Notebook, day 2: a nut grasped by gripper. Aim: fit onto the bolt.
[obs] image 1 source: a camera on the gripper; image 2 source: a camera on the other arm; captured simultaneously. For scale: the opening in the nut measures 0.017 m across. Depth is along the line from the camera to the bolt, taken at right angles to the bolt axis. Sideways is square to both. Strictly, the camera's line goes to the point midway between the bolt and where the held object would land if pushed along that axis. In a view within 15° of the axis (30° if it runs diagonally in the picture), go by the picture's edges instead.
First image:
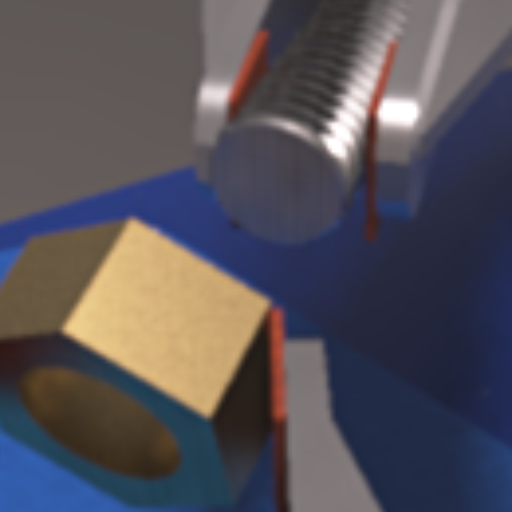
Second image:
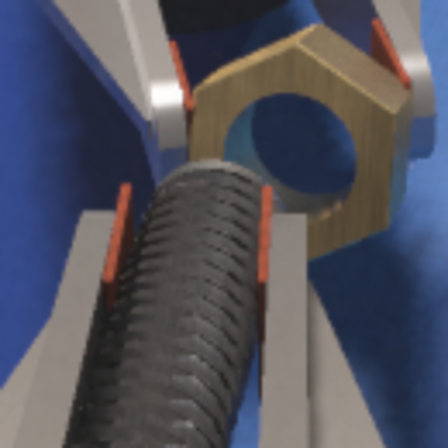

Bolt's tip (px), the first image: (274, 184)
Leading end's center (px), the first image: (162, 313)
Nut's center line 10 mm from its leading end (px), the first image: (116, 394)
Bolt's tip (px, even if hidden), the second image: (219, 216)
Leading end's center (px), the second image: (289, 159)
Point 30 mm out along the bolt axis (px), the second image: (266, 80)
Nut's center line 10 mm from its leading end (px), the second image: (307, 139)
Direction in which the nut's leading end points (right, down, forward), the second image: [-0.20, 0.19, -0.96]
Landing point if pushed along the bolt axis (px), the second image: (262, 252)
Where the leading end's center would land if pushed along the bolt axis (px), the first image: (233, 213)
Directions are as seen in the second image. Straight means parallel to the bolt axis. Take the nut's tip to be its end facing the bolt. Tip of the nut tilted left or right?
Left
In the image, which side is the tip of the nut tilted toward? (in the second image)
Left
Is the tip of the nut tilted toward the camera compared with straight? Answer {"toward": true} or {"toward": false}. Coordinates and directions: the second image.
{"toward": true}
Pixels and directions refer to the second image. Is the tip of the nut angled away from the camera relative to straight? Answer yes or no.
no
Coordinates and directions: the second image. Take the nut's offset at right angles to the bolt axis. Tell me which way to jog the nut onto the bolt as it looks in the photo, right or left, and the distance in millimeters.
Left, 6 millimeters
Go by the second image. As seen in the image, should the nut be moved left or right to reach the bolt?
Left
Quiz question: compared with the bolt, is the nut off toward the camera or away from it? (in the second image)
Away from it
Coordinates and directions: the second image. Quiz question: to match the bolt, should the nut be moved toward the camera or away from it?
Toward it
